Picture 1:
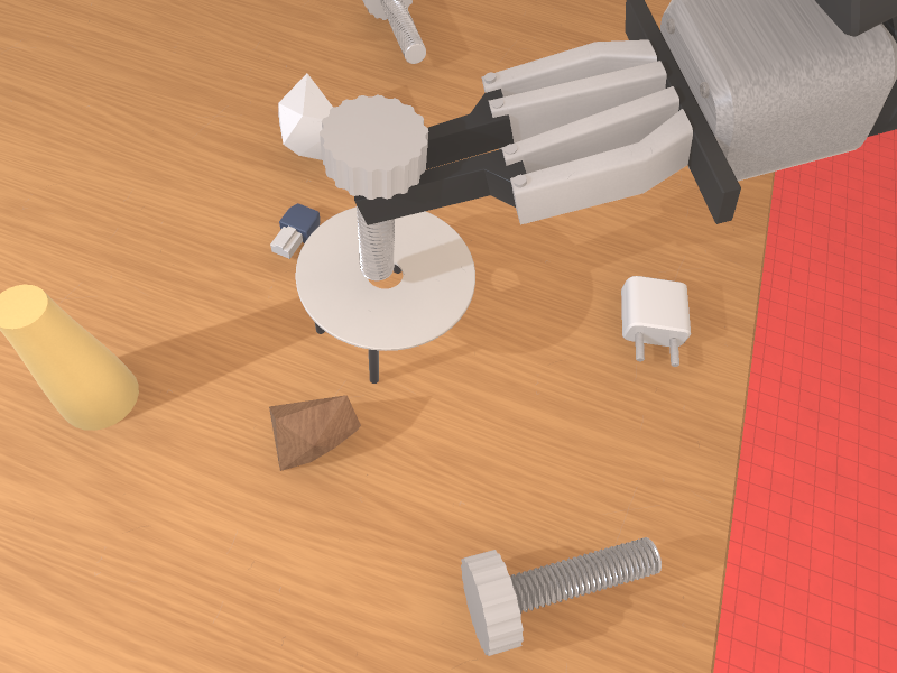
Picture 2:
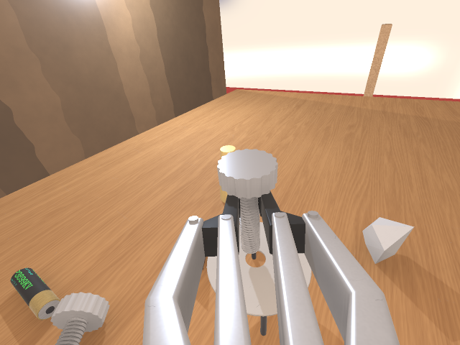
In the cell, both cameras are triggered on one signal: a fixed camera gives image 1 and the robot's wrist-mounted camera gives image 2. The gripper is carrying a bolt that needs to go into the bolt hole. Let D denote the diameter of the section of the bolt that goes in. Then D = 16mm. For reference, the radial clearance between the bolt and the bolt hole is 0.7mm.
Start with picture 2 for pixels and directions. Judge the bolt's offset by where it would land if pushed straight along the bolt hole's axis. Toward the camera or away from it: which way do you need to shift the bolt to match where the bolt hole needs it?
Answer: Toward
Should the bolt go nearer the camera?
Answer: Yes
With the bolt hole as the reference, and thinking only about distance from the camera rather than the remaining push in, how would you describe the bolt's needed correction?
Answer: Closer to the camera
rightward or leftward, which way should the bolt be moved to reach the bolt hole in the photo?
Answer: rightward
